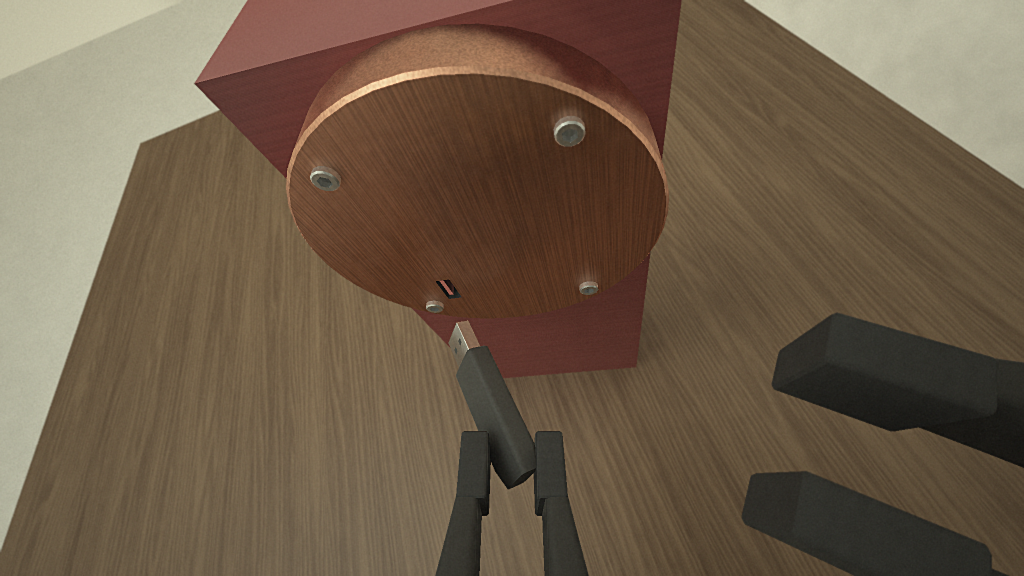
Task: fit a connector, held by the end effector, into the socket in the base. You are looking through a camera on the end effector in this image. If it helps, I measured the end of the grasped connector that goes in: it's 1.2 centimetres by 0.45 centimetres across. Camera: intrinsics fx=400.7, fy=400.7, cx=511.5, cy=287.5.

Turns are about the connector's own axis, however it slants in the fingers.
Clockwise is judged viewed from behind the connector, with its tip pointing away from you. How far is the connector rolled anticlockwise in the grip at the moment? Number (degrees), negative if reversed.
-22
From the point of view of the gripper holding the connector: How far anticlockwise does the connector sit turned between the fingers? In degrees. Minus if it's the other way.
-22
